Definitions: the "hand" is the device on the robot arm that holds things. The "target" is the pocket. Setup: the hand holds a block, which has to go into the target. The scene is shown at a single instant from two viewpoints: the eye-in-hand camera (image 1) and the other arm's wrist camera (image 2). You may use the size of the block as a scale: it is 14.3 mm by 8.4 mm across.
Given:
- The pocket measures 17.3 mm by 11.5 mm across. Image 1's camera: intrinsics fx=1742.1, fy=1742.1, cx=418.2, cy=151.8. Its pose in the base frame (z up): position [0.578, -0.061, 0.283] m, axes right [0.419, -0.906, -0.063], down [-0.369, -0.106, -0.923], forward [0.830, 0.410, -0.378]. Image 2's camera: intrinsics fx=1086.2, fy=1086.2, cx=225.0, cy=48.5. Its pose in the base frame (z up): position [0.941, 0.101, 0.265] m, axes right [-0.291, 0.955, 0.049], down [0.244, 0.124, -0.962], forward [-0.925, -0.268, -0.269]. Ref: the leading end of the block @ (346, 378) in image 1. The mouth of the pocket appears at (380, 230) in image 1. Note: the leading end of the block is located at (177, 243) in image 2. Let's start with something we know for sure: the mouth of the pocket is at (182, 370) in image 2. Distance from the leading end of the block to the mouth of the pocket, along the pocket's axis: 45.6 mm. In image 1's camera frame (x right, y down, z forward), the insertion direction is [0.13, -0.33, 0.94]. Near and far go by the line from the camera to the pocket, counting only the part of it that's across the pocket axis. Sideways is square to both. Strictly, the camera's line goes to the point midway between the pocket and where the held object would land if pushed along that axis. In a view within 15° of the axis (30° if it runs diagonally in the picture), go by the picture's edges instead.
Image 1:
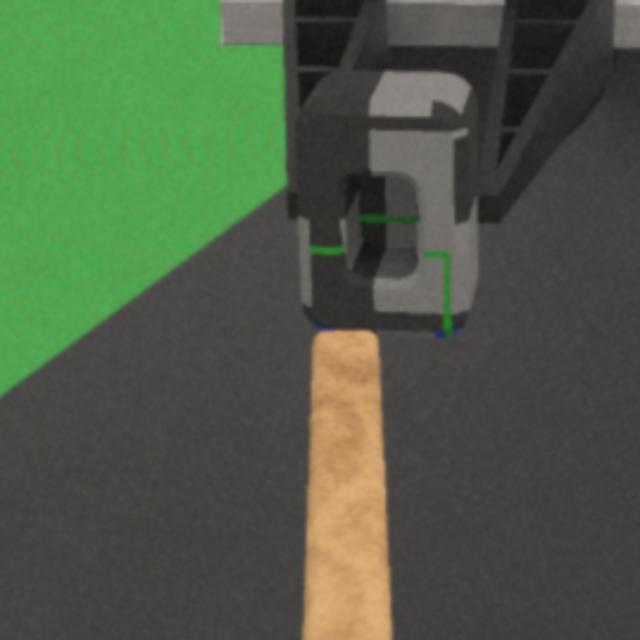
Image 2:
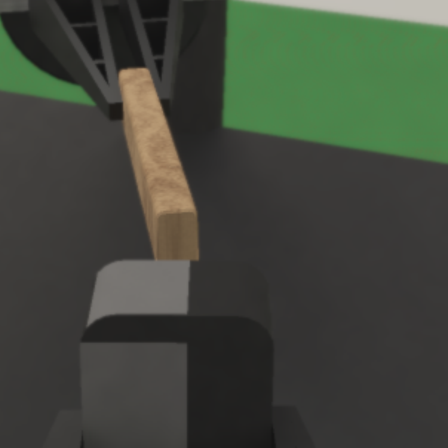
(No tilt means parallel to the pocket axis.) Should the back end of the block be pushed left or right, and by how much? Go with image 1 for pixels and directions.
Left, 9°
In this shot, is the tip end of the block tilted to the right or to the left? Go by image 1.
It's tilted to the left.
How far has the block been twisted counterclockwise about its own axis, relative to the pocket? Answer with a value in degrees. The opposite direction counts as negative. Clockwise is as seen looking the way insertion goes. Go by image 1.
-1
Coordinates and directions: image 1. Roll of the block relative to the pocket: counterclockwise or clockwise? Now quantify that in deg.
clockwise, 1°
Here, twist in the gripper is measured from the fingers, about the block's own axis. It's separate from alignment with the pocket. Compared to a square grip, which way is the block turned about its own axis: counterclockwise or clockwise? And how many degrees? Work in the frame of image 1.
0°
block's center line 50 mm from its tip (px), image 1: (347, 596)
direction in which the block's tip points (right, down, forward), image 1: [-0.04, -0.34, 0.94]
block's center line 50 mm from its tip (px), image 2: (149, 143)
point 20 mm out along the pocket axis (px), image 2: (185, 301)
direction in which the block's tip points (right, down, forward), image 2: [0.18, 0.32, -0.93]
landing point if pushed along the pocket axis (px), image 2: (167, 384)
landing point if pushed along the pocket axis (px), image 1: (395, 248)
